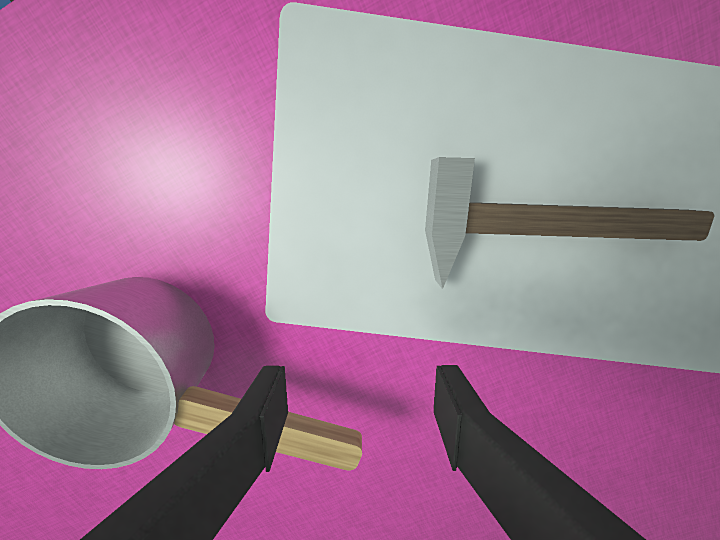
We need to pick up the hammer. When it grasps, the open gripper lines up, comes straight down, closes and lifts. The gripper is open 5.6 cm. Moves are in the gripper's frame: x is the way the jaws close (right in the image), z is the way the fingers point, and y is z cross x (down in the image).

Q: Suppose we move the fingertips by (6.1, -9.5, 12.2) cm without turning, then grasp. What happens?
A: It's held firmly, and lifts cleanly.

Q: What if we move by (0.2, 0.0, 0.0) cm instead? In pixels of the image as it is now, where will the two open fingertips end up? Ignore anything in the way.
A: (292, 389) and (440, 388)

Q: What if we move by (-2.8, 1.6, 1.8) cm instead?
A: (235, 394) and (360, 393)

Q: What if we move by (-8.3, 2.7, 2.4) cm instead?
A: (127, 405) and (244, 405)

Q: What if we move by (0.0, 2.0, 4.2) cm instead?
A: (307, 370) and (413, 370)
